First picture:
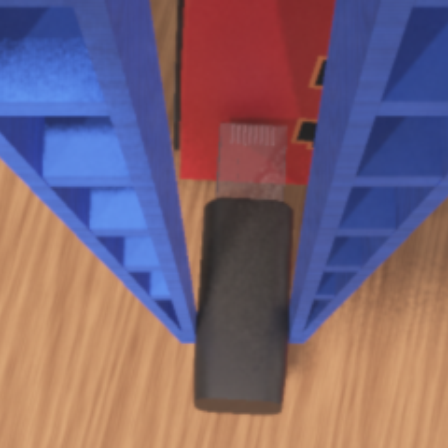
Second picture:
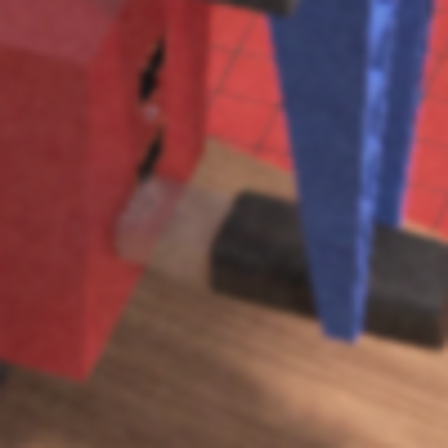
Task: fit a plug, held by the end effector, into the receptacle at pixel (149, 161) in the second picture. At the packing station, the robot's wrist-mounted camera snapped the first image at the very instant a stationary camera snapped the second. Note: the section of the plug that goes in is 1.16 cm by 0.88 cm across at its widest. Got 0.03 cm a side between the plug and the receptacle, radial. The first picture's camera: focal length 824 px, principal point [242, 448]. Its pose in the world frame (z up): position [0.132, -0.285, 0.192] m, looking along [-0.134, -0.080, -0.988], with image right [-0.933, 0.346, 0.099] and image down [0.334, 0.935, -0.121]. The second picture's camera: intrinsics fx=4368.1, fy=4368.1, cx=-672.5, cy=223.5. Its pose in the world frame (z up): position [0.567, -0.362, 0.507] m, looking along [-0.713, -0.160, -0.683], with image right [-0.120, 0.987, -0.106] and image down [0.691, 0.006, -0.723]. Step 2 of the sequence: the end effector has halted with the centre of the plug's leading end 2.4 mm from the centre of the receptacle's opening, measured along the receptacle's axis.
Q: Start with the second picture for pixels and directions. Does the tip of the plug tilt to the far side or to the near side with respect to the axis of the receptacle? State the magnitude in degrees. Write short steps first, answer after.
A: If it were straight, the plug would be seen about 77° from end-on
It's seen about 72° from end-on
Its back end leans 77 - 72 = 5° to the near side, so its tip points to the far side
Answer: 5 degrees to the far side
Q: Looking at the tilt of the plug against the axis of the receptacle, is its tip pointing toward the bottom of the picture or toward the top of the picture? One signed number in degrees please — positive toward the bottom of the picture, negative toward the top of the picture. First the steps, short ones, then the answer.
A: Tip at [131, 214]
30 mm back along its center line: [325, 266]
If it were straight, that would be at [328, 266]
The difference has a component of 1.4 px toward the bottom of the picture
At about 6.91 px/mm, that's 1.4 / 6.91 = 0.2 mm
Its back end leans asin(0.2 / 30) = 0° that way
Answer: 0
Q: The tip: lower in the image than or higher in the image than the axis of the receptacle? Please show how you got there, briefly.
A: Tip at [131, 214], receptacle at [149, 161]
Gap along the axis ≈ 2.4 mm
Pushed straight in, it lands at [115, 211]
Its miss has a component of 56.7 px toward the bottom of the picture
Scale that way ≈ 6.71 px/mm
Offset = 56.7 / 6.71 = 8.5 mm
Answer: Lower
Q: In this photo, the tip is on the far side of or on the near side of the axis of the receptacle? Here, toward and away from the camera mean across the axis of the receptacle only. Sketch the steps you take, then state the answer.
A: The second picture: tip at [131, 214], receptacle at [149, 161]
The first picture: tip at [253, 133], receptacle at [331, 132]
Let g be the gap along the axis, d the offset away from the second picture's camera, and s the offset downward in the second picture
s ≈ 8.5 mm
In the second picture it looks -0.6 mm out along the axis: 0.97 g + 0.23 d = -0.6
In the first picture it looks -13.8 mm across the axis (right is positive): 0.55 d - 0.84 s = -13.8
Solving: g = 2.3 mm, d = -12.1 mm
Answer: Near side
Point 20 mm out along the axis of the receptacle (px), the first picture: [333, 238]
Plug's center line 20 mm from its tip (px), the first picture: [247, 240]
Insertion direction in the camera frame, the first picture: [0.00, -0.99, 0.12]
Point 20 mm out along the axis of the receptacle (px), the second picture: [278, 193]
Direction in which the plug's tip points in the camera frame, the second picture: [-0.85, -0.25, 0.46]
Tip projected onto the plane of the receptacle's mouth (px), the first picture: [253, 121]
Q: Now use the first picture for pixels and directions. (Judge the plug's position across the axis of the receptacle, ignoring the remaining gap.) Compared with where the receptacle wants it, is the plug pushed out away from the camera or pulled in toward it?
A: Pulled in
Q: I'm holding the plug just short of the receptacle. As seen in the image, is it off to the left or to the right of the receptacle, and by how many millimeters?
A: To the left, 14.1 mm
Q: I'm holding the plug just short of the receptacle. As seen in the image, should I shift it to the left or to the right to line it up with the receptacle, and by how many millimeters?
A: To the right, 14.1 mm
